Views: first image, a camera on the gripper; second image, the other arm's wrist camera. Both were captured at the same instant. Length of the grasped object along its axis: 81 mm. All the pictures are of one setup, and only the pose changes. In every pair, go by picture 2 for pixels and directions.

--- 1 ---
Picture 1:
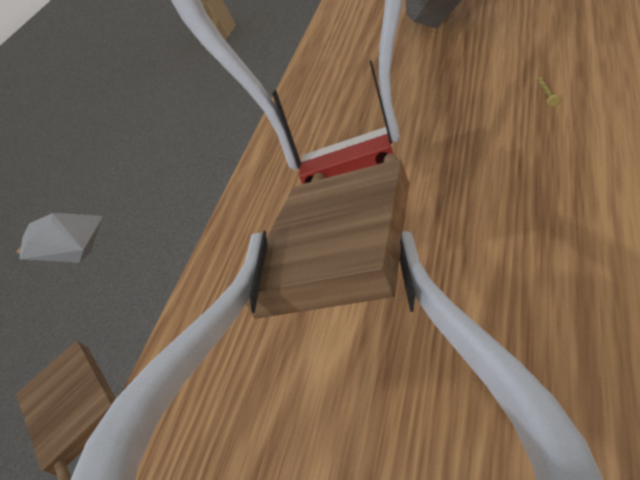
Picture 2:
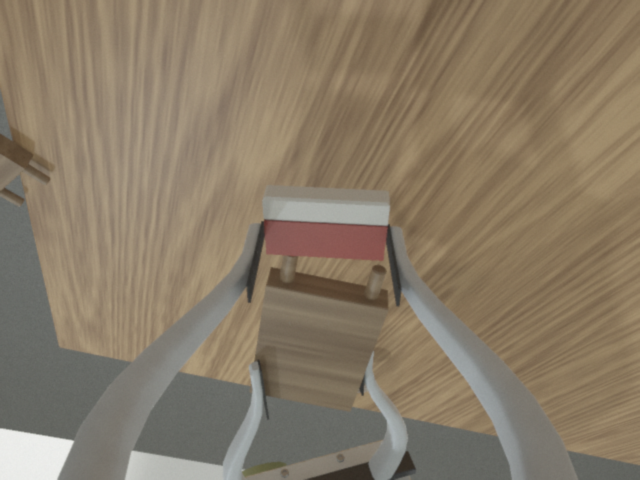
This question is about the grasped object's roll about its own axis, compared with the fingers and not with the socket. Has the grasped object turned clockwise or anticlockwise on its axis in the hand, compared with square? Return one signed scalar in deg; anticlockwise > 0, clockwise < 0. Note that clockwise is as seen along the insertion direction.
+21
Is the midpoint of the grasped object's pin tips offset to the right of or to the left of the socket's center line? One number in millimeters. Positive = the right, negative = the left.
+4
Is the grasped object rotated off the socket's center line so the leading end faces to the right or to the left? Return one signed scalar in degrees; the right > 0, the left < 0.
+10
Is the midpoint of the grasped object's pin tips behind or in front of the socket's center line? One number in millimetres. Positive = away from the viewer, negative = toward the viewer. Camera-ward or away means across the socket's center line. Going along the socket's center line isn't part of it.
-1
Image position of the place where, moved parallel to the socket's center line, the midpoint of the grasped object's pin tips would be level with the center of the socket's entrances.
[336, 252]

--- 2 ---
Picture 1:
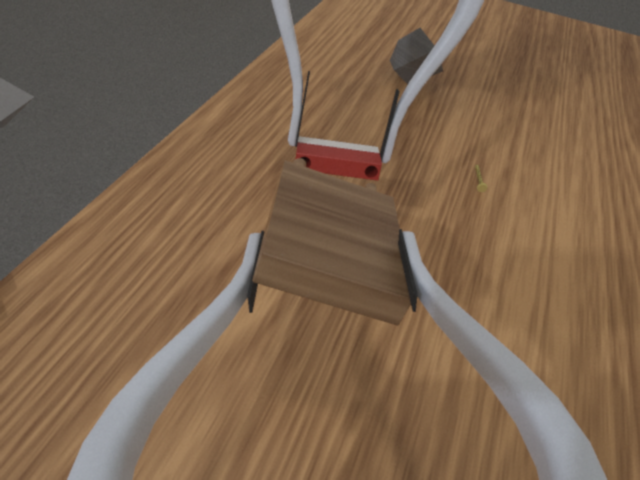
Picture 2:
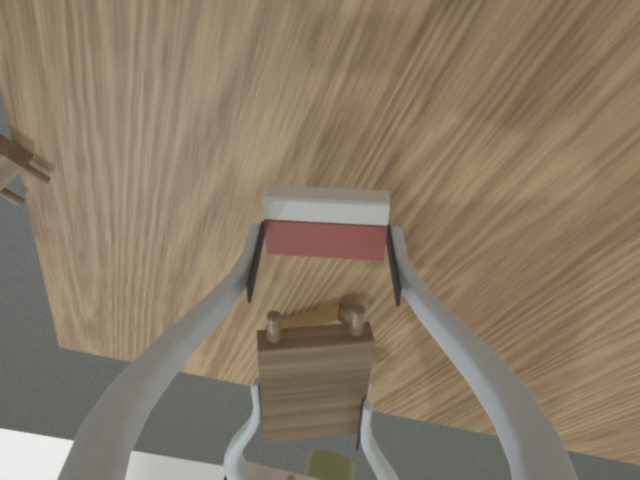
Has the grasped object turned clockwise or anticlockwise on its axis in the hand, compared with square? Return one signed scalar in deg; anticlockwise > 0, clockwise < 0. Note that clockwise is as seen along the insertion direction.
-21
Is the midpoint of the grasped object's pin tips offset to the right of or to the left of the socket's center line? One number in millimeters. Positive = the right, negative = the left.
-3
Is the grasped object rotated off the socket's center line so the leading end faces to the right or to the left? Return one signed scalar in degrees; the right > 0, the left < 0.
+1
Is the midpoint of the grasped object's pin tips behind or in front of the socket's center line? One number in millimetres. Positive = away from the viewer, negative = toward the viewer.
-6
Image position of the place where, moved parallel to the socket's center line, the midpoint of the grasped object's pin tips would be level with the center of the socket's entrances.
[316, 261]

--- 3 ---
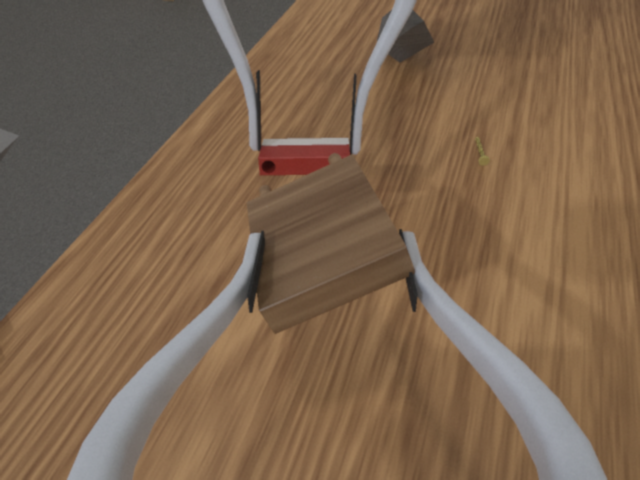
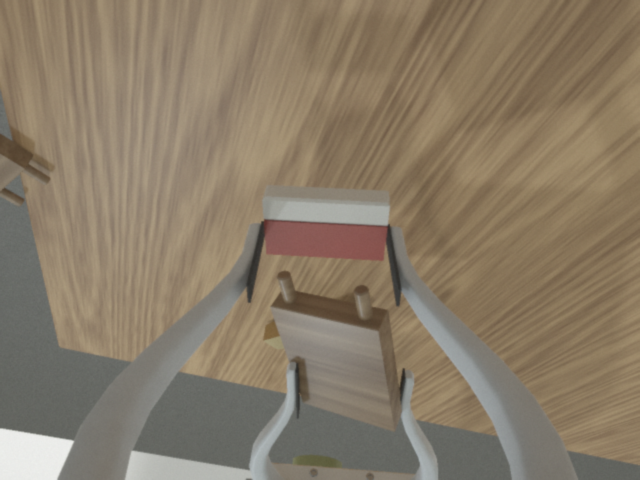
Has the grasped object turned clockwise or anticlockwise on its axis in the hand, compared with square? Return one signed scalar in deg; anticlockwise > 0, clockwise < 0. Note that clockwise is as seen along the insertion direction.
+21
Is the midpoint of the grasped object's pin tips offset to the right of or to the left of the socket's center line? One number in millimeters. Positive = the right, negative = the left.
-2
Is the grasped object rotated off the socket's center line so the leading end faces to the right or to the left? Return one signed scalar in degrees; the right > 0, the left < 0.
-11
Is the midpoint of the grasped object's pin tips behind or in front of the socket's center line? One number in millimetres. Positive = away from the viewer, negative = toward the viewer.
-2
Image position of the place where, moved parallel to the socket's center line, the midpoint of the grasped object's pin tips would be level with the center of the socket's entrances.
[320, 254]

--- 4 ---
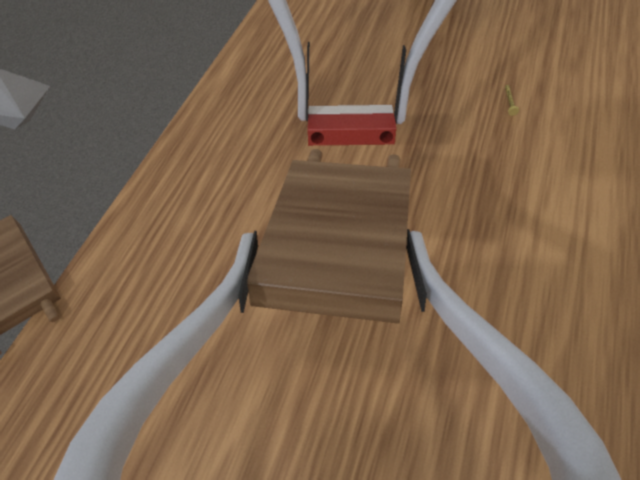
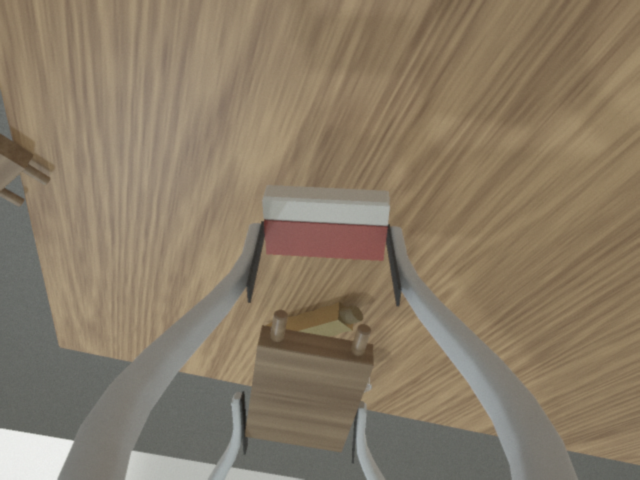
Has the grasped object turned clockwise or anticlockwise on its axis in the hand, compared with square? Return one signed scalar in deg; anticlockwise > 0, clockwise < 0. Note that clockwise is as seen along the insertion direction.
0
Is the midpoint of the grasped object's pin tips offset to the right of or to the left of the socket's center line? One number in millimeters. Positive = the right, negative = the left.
0
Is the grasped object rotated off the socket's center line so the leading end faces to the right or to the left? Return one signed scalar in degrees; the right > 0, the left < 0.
+9
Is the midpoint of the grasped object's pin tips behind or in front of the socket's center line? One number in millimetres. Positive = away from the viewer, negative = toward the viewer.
-8
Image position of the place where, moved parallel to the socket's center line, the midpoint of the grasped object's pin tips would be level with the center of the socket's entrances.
[324, 264]
